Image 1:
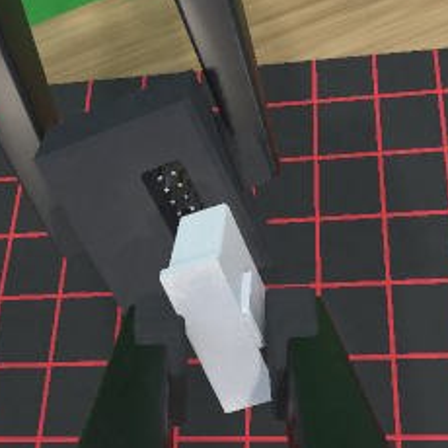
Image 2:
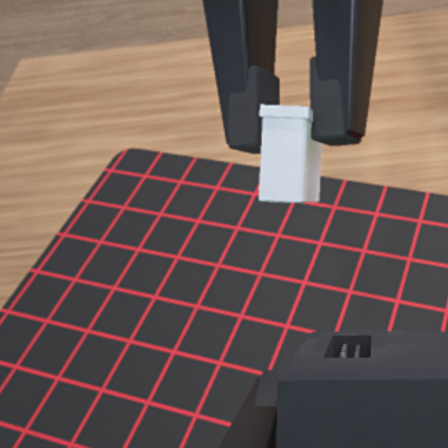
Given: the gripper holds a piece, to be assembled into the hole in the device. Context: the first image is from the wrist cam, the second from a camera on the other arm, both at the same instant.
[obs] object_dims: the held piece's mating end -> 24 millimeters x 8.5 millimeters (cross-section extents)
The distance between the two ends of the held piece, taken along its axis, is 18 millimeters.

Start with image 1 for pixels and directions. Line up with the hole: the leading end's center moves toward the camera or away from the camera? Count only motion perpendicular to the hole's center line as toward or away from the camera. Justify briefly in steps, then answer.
Image 1: leading end at (230, 268), hole at (185, 214)
Image 2: leading end at (291, 201), hole at (349, 345)
Let g be the gap along the axis, d the offset away from image 1's camera, and s the offset to the right in image 1
s ≈ 8.7 mm
In image 1 it looks 8.2 mm out along the axis: 0.54 g + 0.84 d - 0.04 s = 8.2
In image 2 it looks 28.7 mm out along the axis: 0.98 g + 0.16 d + 0.09 s = 28.7
Solving: g = 30.0 mm, d = -9.1 mm
Final answer: away

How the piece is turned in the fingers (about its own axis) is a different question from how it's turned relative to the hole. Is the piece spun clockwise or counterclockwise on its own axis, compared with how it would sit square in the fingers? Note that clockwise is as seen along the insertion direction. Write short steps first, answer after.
Across its leading end, its midline runs from (206, 276) to (253, 261)
Square in the fingers, that would run from (204, 268) to (255, 269)
So it's rolled about 20° counterclockwise
Final answer: counterclockwise

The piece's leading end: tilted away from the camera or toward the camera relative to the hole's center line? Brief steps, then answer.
If it were straight, the piece would be seen about 36° from end-on
It's seen about 34° from end-on
Its back end leans 36 - 34 = 2° toward the camera, so its leading end points away from the camera
Final answer: away

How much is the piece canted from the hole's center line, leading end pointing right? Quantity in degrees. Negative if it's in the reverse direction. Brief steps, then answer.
Leading end at (230, 268)
10 mm back along its center line: (225, 306)
If it were straight, that would be at (229, 308)
The difference has a component of 4.4 px left
At about 6.41 px/mm, that's 4.4 / 6.41 = 0.7 mm
Its back end leans asin(0.7 / 10) = 4° that way, so its leading end points right
Final answer: 4

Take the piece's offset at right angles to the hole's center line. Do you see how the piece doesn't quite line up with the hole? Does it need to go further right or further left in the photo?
It needs to go further left.

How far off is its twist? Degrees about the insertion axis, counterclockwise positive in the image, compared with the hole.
-2
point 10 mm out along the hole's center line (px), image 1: (182, 243)
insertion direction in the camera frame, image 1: [-0.02, -0.35, 0.94]
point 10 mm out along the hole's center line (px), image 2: (349, 296)
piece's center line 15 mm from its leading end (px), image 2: (295, 129)
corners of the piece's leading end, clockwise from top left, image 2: (257, 200), (282, 200), (319, 202), (303, 202)
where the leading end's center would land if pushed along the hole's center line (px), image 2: (290, 349)
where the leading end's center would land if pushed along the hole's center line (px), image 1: (230, 178)

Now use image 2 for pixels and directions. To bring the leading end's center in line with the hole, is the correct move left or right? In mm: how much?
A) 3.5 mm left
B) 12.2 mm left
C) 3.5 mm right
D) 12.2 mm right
D
